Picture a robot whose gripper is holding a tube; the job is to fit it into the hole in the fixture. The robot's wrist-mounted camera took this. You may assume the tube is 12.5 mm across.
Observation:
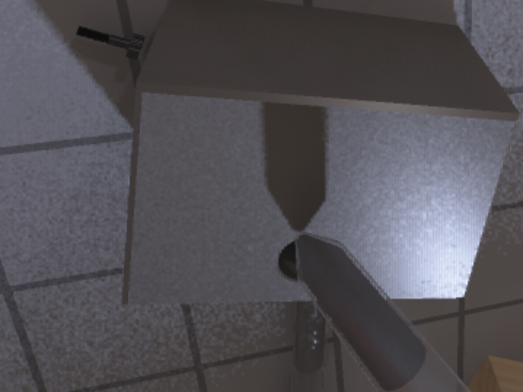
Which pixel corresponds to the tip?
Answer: (301, 237)

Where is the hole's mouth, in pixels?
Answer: (305, 260)

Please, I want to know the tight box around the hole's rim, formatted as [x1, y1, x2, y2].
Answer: [277, 239, 331, 280]

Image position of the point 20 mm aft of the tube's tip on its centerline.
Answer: (341, 287)

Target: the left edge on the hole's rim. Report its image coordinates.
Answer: (277, 264)

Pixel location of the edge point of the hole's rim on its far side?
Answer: (306, 280)

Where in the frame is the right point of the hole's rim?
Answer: (331, 256)

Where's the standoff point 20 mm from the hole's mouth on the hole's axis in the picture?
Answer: (309, 323)

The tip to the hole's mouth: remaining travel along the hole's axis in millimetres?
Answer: 2 mm

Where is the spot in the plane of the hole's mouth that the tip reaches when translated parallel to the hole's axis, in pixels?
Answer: (300, 232)

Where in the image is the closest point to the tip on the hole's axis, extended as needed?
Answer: (305, 265)

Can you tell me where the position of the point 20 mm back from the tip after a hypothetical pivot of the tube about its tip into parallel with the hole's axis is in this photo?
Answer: (305, 299)

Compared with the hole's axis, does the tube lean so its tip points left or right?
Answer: left

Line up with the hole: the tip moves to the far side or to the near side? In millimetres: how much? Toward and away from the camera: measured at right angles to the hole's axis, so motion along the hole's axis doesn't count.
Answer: 9 mm to the far side
